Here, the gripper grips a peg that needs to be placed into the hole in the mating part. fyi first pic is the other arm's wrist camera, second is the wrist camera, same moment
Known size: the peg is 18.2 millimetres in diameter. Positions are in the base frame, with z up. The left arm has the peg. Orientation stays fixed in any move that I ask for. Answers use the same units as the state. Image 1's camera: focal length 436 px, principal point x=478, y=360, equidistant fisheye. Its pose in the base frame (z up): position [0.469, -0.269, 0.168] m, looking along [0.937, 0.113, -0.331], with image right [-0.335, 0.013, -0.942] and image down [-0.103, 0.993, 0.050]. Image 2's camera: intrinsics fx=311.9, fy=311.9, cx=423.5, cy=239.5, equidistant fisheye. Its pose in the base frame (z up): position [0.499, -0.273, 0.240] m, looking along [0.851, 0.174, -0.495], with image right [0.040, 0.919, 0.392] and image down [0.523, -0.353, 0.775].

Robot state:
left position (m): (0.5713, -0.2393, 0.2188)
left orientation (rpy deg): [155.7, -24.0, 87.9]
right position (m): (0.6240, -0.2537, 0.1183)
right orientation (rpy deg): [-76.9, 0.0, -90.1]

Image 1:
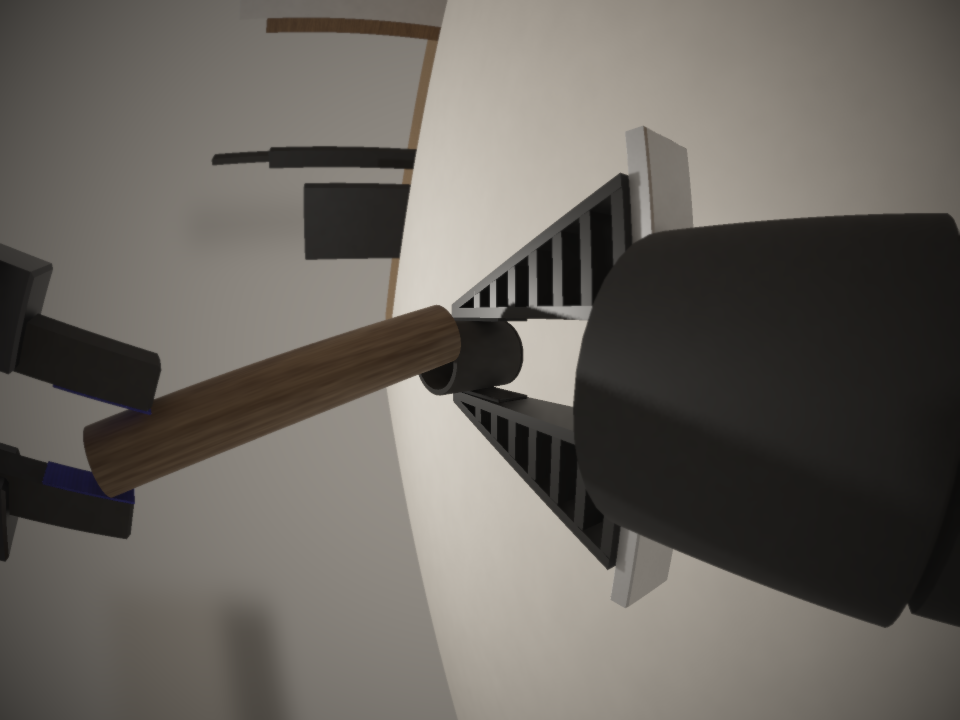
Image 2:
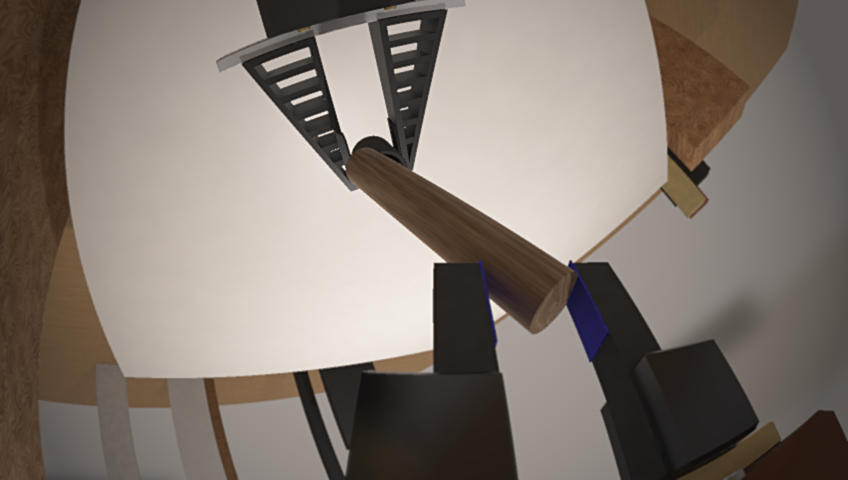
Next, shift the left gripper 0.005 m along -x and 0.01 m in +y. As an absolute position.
(0.5663, -0.2293, 0.2188)
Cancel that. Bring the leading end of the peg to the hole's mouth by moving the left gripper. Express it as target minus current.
(0.0086, 0.0088, 0.0006)
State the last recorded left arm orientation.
[155.7, -24.0, 87.9]
